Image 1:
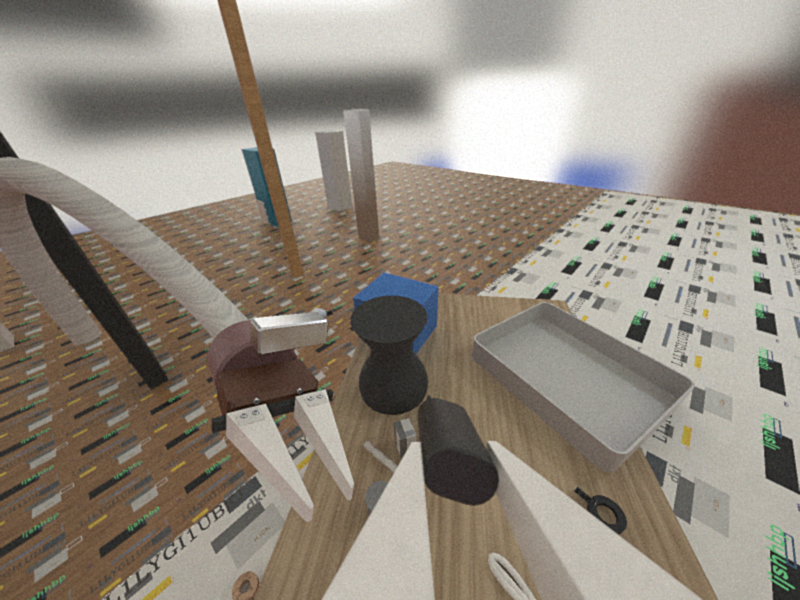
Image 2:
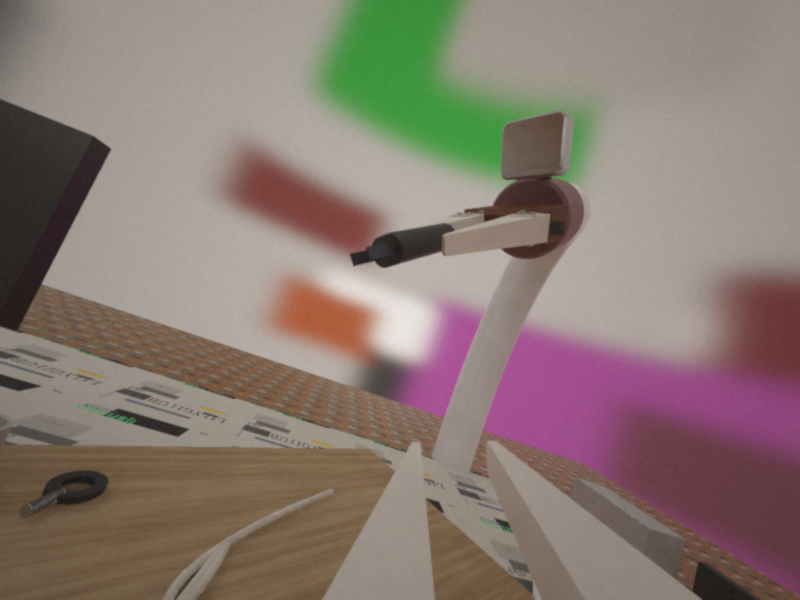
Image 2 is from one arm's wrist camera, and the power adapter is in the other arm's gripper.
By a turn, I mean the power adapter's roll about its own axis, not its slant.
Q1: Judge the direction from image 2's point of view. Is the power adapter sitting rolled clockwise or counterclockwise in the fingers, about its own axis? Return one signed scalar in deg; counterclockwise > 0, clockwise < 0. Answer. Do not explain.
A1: 18.4

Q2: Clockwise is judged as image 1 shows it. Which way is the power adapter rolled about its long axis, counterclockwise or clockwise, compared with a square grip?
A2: Clockwise

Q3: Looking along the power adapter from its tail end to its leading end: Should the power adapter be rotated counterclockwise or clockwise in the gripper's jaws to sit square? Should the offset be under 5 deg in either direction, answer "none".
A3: Counterclockwise

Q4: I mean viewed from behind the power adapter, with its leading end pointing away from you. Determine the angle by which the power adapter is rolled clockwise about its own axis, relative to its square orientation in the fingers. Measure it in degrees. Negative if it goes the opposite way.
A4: 18.4
